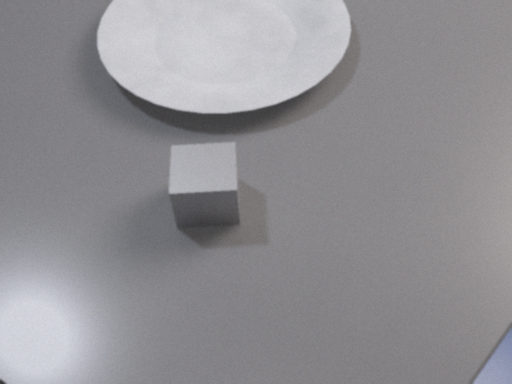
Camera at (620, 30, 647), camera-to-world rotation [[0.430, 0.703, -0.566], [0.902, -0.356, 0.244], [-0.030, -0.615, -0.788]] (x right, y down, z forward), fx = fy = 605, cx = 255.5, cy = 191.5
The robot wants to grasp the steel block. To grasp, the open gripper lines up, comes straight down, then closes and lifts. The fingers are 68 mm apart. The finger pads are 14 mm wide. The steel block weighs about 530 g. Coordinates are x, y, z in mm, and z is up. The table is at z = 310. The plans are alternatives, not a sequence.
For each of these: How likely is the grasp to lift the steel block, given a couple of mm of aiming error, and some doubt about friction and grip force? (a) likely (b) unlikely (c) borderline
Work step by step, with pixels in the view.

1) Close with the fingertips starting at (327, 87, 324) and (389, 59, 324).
Open fingertips: (164, 153) and (158, 232)
Their height above the table: 14 mm
Way in: clear.
Between the pads: nothing. They close 2 mm to the side of it.
Answer: b

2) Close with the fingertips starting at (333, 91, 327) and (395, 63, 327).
Open fingertips: (172, 154) and (166, 234)
Their height above the table: 17 mm
Way in: clear.
The fingers overlap it by 21 mm from their tips.
Width at the pads: 40 mm
Once gripped, the pads press on it head-on.
Weight: about 530 g
Center of mass: (206, 185), 21 mm horizontally from the middle of where it's gripped
The pads can hold that.
Answer: a
